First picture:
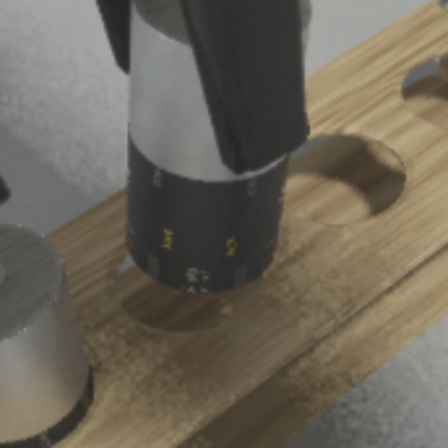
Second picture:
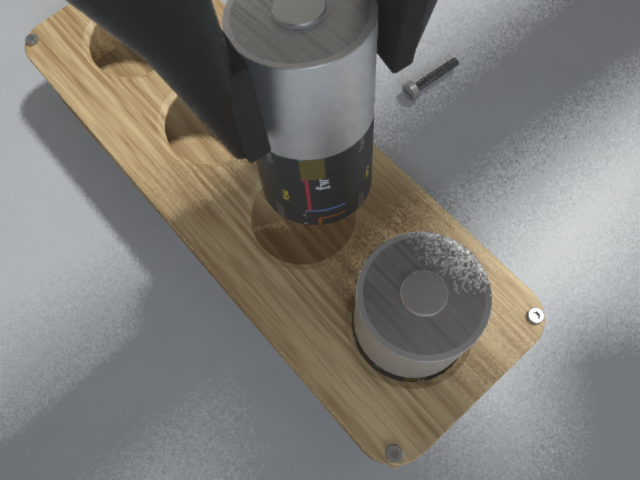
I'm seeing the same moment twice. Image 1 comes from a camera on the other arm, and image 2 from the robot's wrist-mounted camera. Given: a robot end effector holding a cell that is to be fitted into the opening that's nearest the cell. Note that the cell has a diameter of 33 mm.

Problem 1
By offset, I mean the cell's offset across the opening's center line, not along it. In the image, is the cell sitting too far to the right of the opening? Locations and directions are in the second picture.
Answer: Yes

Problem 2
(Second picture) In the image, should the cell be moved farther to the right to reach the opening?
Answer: No

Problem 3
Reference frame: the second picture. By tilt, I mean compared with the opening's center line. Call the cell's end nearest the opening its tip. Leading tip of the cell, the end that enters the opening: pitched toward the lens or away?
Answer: Toward the lens

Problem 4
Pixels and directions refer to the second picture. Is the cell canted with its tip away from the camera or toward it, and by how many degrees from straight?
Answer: Tip toward the camera, 9°

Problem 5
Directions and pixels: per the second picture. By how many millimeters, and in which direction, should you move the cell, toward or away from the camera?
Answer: 3.9 mm toward the camera

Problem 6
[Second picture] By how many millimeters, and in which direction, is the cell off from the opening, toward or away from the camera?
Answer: 3.9 mm away from the camera
